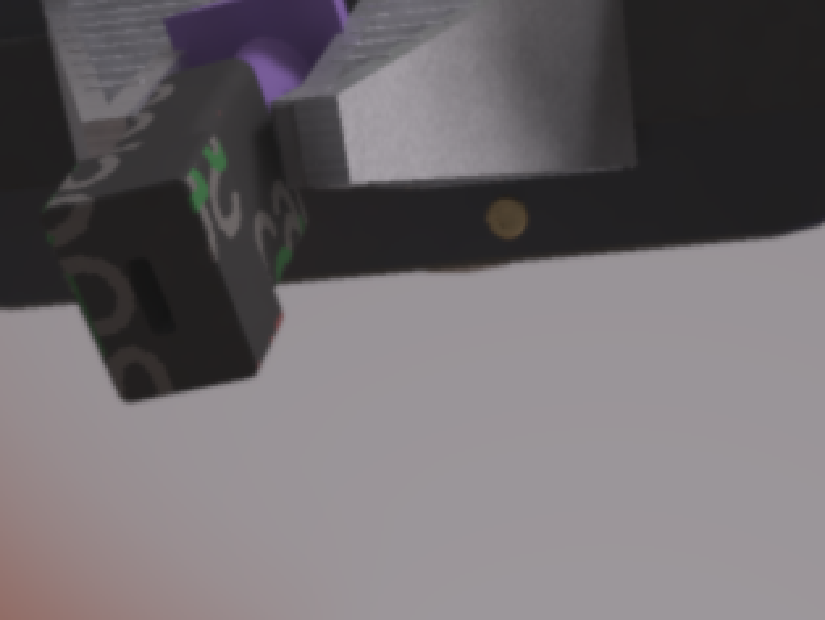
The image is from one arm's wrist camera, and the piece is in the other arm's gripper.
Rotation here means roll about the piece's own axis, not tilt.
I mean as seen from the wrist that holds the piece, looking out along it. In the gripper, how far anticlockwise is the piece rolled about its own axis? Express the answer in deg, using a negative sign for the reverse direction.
-7
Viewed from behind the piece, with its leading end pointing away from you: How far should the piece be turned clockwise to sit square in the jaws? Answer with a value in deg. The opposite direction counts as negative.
-7
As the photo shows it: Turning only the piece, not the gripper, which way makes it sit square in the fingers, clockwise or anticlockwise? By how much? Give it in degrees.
Clockwise, 7°
